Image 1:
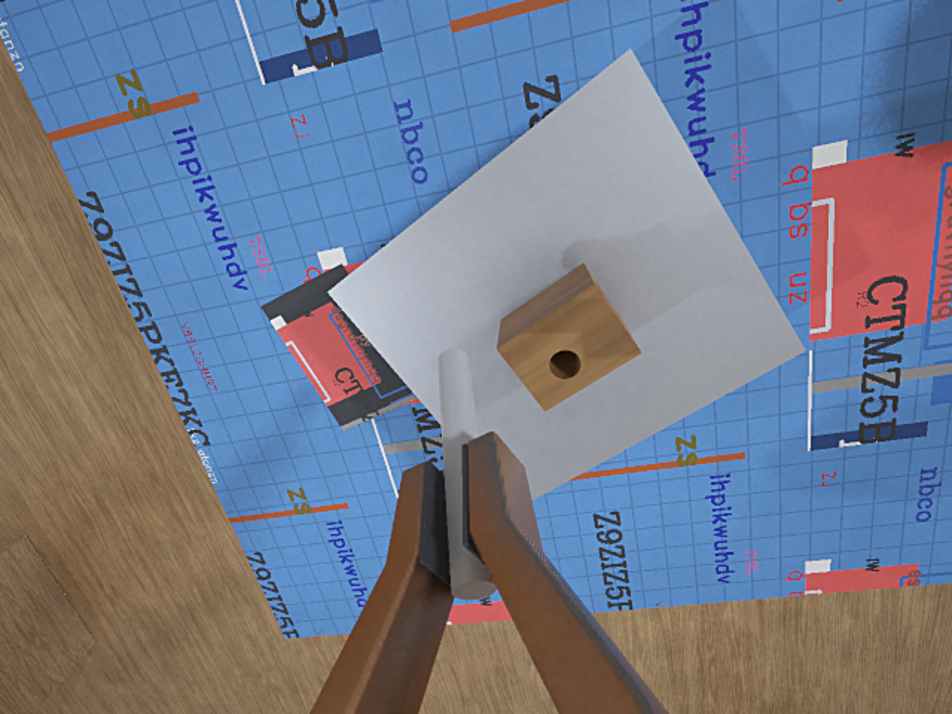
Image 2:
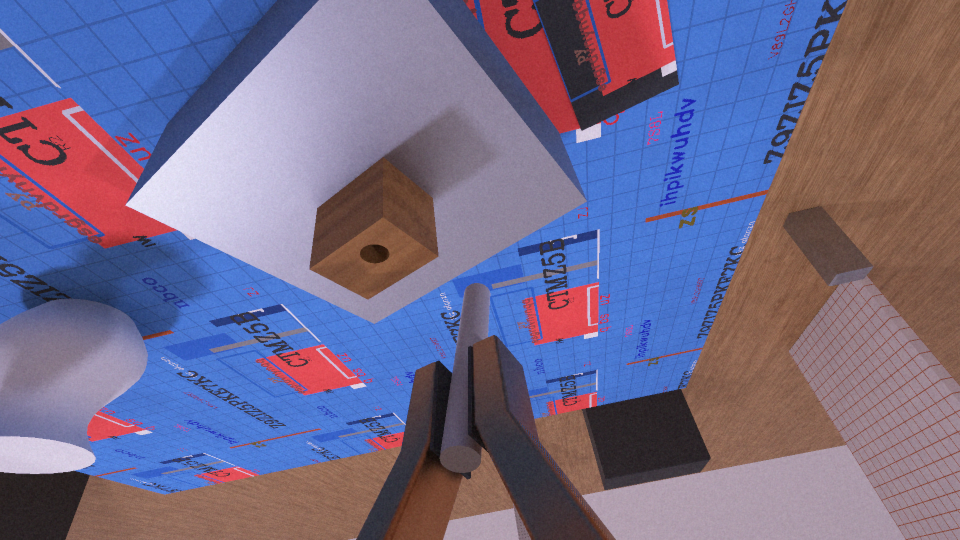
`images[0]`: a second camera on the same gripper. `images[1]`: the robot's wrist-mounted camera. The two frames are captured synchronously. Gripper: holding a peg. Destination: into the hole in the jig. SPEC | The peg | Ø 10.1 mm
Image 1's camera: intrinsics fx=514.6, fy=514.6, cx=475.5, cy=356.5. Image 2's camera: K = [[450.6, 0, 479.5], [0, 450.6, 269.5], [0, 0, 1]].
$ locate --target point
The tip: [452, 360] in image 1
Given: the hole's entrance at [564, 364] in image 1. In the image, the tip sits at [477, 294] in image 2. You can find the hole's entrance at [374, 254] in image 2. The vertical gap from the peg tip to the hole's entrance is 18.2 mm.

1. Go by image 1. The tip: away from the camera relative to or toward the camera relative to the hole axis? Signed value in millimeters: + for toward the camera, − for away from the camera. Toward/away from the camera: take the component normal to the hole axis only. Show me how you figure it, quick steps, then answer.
Image 1: tip at [452, 360], hole at [564, 364]
Image 2: tip at [477, 294], hole at [374, 254]
Let g be the gap along the axis, d the offset away from image 1's camera, and s the offset to the right in image 1
s ≈ -37.9 mm
In image 1 it looks -7.7 mm out along the axis: 0.39 g + 0.89 d + 0.24 s = -7.7
In image 2 it looks 14.5 mm out along the axis: 0.75 g - 0.65 d + 0.1 s = 14.5
Solving: g = 18.7 mm, d = -6.6 mm
So: +6.6

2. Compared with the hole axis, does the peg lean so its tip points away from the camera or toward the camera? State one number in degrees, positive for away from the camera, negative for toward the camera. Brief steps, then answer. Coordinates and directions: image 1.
Tip at [452, 360]
50 mm back along its center line: [465, 496]
If it were straight, that would be at [425, 441]
The difference has a component of 62.2 px away from the camera
At about 3.46 px/mm, that's 62.2 / 3.46 = 18.0 mm
Its back end leans asin(18.0 / 50) = 21° that way, so its tip points toward the camera
So: -21

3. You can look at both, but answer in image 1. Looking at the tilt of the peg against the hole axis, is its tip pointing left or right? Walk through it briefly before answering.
Tip at [452, 360]
50 mm back along its center line: [465, 496]
If it were straight, that would be at [425, 441]
The difference has a component of 38.5 px right
At about 4.09 px/mm, that's 38.5 / 4.09 = 9.4 mm
Its back end leans asin(9.4 / 50) = 11° that way, so its tip points left
So: Left
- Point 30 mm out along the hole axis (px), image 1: [572, 403]
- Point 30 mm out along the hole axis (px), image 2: [373, 319]
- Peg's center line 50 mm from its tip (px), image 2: [467, 389]
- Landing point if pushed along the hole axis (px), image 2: [471, 258]
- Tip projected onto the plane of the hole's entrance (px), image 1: [459, 340]
